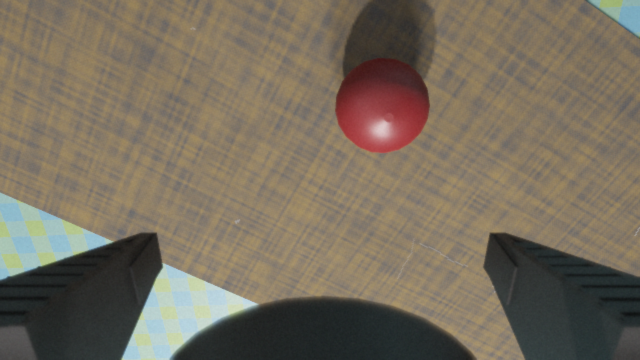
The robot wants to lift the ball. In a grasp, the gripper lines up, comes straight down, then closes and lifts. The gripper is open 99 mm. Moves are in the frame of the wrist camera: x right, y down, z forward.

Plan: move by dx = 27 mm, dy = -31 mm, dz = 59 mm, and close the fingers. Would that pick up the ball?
No.

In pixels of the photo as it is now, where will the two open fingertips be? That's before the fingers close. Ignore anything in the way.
(272, 158) and (490, 157)

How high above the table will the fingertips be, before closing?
31 mm

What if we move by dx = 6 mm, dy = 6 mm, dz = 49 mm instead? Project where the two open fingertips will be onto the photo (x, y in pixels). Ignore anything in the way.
(219, 244) and (451, 244)

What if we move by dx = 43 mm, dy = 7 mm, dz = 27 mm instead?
(303, 255) and (570, 255)

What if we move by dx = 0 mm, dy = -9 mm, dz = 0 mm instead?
(160, 221) and (486, 221)

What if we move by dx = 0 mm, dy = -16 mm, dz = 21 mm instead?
(183, 193) and (461, 193)

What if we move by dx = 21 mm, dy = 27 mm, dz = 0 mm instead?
(228, 340) and (554, 340)

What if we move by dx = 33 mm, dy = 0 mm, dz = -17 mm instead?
(260, 261) and (639, 261)

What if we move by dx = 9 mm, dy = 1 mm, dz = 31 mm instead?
(215, 237) and (473, 237)

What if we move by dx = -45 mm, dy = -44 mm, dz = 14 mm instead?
(45, 112) and (336, 111)
